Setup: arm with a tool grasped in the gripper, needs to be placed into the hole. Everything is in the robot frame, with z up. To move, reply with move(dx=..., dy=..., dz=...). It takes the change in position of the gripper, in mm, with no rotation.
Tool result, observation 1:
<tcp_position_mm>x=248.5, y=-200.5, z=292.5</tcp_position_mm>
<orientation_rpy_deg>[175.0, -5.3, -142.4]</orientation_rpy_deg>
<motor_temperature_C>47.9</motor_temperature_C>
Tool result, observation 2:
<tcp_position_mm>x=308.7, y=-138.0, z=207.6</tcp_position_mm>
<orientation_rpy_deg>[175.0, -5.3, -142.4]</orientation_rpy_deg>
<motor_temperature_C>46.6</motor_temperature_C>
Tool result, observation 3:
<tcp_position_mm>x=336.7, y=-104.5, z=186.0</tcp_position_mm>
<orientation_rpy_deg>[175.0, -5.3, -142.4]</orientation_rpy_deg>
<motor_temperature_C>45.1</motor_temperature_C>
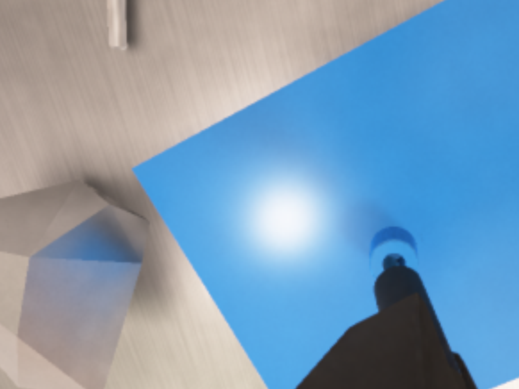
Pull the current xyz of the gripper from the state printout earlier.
x=336.7, y=-104.5, z=186.0

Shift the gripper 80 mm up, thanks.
move(dx=0.0, dy=0.0, dz=80.0)

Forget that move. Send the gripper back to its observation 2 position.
move(dx=-28.0, dy=-33.5, dz=21.6)
